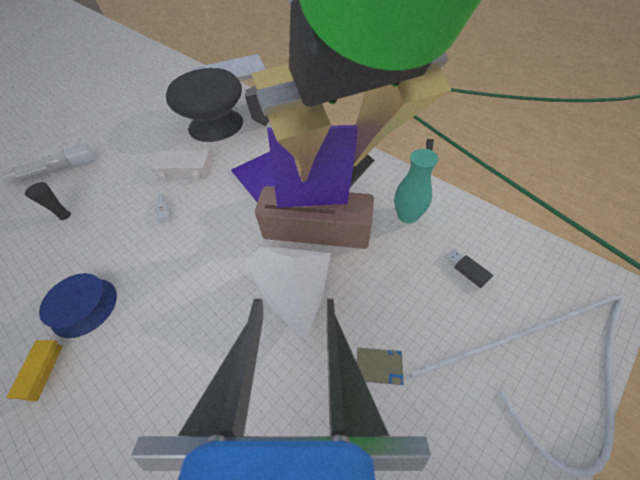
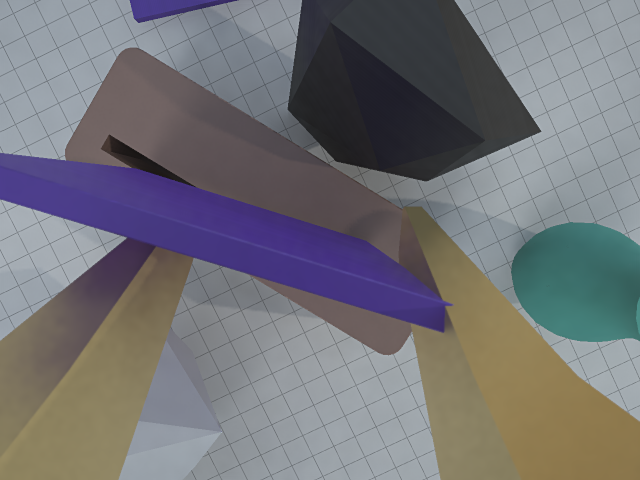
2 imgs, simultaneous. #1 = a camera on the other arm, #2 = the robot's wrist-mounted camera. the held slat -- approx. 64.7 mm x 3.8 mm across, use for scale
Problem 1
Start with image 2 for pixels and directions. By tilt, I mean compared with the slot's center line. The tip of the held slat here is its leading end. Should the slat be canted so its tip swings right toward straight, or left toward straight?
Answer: Right
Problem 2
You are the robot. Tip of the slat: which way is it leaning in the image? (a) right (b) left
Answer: b
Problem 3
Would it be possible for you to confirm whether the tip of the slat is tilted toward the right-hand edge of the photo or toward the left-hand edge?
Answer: It is tilted toward the left-hand edge.
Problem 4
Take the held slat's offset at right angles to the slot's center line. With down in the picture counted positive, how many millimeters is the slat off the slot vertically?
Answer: 2.2 mm
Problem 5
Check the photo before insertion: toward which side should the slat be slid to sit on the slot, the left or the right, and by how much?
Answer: The left, 12.4 mm
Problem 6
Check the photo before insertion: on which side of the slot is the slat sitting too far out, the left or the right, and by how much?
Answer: The right, 12.4 mm
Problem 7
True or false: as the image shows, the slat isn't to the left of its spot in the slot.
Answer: True
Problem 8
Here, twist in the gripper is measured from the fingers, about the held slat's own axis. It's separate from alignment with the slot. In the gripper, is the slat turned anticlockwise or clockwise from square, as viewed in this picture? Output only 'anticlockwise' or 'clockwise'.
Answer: clockwise
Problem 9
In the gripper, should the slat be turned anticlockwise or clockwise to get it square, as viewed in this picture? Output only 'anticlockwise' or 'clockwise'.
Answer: anticlockwise
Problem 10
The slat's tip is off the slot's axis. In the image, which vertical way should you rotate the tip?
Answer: Down
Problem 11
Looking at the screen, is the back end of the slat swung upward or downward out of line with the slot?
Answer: downward
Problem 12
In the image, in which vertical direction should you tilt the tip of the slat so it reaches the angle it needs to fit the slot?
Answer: Down
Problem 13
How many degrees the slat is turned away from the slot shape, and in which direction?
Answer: 13.7° counterclockwise
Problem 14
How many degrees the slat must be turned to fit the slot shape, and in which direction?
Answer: 13.7° clockwise
